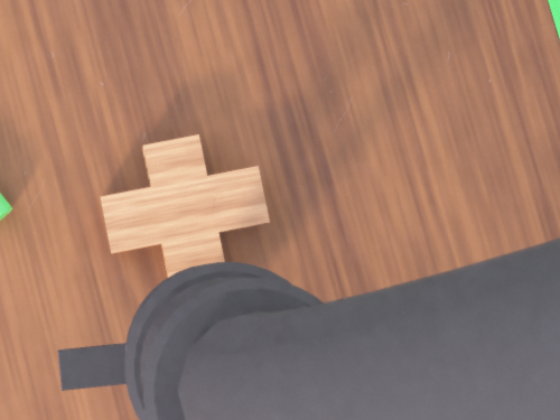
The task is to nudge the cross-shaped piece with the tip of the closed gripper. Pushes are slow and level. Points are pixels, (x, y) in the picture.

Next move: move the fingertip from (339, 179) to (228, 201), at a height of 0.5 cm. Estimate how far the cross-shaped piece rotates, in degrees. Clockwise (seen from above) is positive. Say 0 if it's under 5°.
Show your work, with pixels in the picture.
In the picture, it goes mostly left.
The center of mass is at (184, 210).
The push's line passes through the center of mass.
Pushing left, through the center of mass, slides it with almost no turn.
Answer: 0
